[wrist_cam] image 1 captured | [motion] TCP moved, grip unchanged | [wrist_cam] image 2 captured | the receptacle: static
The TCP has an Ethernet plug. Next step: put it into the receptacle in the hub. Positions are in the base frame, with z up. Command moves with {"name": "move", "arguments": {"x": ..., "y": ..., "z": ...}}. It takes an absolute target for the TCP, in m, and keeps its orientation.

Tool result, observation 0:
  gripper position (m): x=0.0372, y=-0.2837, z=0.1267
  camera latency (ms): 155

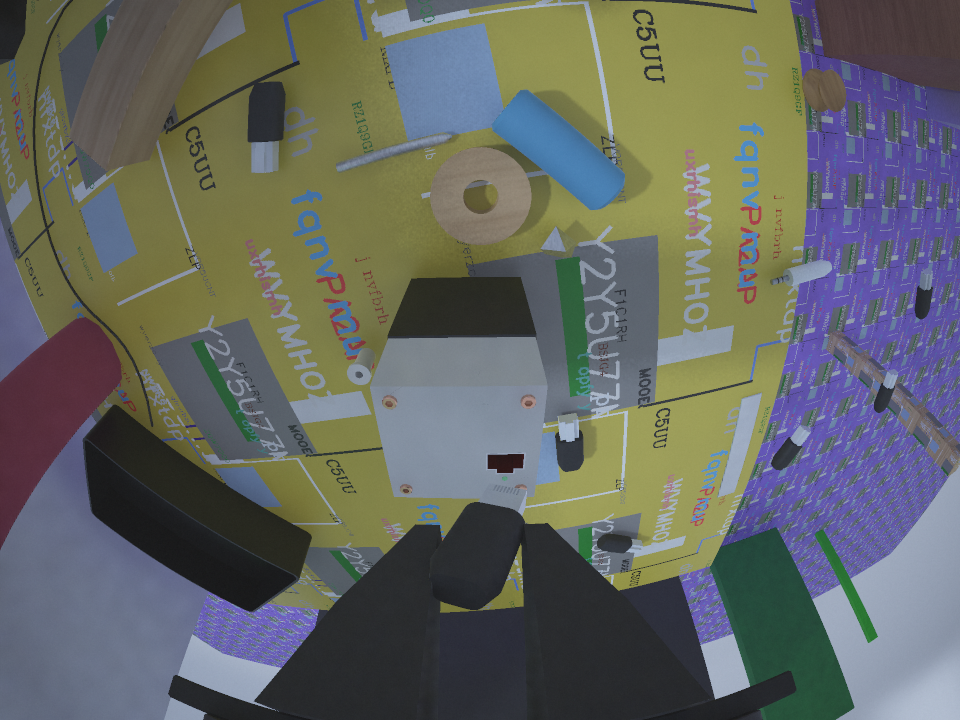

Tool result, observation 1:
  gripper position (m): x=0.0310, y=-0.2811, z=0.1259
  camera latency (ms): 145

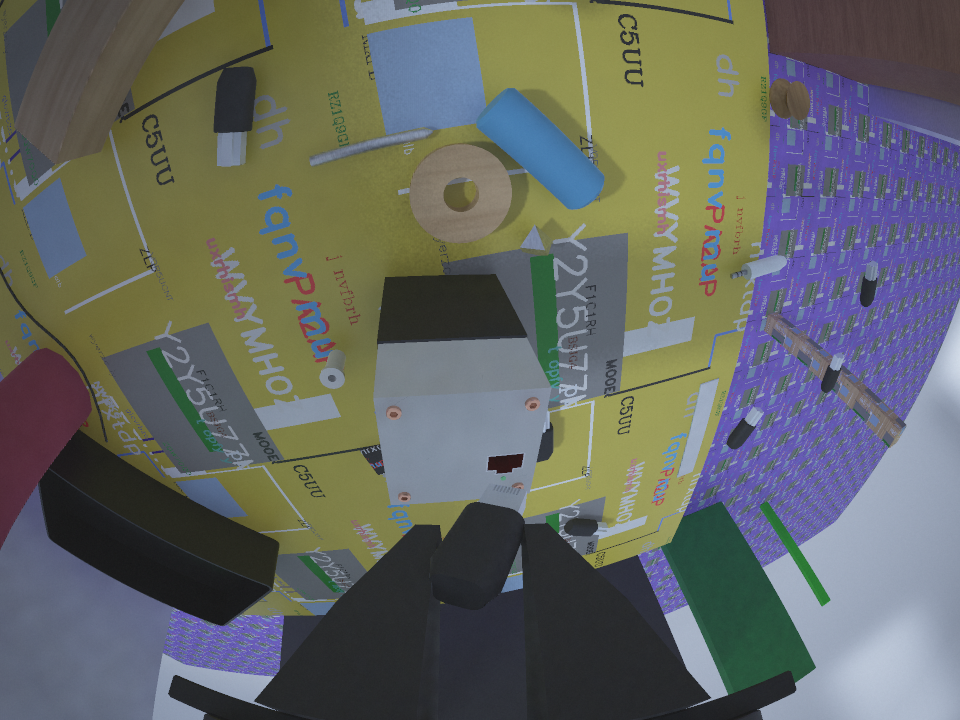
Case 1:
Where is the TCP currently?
x=0.0310, y=-0.2811, z=0.1259

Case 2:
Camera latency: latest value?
145 ms
